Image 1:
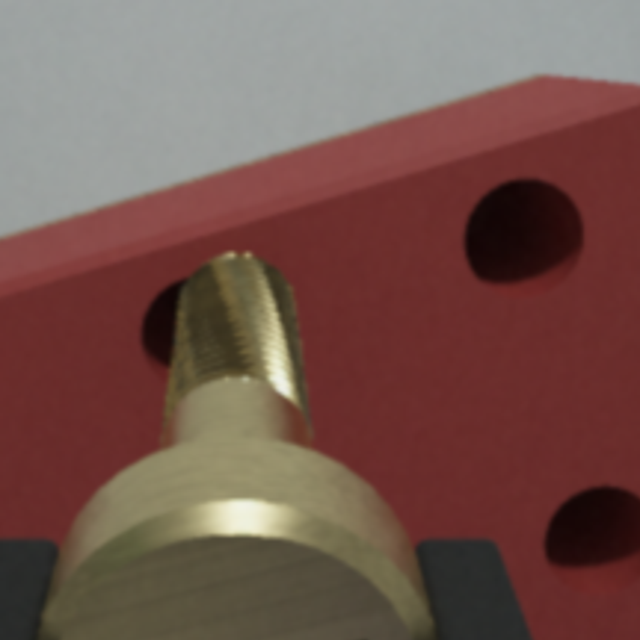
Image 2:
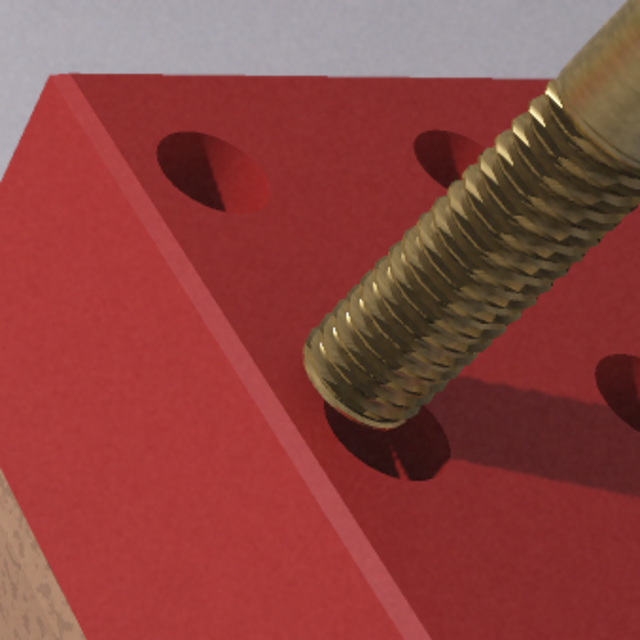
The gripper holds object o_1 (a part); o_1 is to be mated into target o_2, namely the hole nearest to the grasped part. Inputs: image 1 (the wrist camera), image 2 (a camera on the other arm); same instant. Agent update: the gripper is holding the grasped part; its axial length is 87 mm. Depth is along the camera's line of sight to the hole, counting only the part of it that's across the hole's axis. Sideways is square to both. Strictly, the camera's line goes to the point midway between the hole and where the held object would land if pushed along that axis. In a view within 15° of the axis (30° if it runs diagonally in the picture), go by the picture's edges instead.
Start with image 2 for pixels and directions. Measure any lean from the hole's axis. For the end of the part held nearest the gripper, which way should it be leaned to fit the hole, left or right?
left
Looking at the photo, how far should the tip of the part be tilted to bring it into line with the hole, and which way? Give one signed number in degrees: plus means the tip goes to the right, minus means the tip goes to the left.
8°
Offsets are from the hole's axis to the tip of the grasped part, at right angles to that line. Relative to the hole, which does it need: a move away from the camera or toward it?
toward
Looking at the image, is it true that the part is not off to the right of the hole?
Yes
